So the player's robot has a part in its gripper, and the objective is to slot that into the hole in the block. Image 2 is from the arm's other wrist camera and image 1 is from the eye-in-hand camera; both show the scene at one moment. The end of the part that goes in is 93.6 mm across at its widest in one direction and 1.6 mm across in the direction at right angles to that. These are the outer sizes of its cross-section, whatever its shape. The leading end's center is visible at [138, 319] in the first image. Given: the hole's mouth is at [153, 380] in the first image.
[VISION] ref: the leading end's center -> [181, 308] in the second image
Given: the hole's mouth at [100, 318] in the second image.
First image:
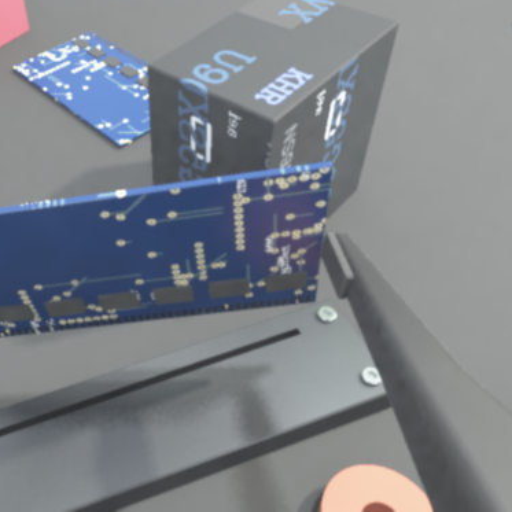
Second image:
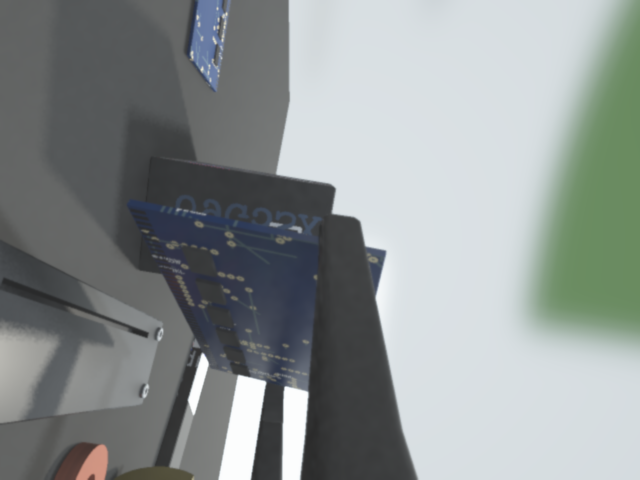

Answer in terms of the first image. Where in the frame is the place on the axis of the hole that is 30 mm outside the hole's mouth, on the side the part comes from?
[148, 319]
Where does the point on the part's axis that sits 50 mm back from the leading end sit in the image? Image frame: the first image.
[102, 207]
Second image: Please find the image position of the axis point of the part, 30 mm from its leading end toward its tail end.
[280, 330]
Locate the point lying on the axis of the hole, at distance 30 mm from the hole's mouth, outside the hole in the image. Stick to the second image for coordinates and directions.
[204, 334]
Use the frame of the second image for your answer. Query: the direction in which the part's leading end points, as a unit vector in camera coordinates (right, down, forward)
[-0.97, -0.19, 0.13]
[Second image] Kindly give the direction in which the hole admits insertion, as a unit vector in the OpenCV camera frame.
[-0.99, -0.16, -0.03]
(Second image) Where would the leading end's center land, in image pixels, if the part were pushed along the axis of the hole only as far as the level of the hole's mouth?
[106, 296]
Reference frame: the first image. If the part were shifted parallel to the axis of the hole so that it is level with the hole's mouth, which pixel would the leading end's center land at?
[142, 363]
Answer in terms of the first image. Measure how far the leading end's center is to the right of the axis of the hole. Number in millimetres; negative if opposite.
-2.6
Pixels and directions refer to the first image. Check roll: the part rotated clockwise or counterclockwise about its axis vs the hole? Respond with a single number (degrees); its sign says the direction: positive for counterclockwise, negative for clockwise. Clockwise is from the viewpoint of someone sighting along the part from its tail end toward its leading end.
-17
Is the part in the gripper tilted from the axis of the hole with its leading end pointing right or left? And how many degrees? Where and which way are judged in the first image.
right, 6°
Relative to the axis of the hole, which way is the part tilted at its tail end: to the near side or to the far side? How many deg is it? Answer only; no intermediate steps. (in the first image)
near side, 7°
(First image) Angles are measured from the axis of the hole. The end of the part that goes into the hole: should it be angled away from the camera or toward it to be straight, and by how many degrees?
Toward the camera, 7°
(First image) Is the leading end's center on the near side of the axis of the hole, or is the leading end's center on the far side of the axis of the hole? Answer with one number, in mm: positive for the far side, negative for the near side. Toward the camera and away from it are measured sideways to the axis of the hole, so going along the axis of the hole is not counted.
5.9
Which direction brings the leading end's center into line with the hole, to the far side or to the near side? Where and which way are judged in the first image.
near side
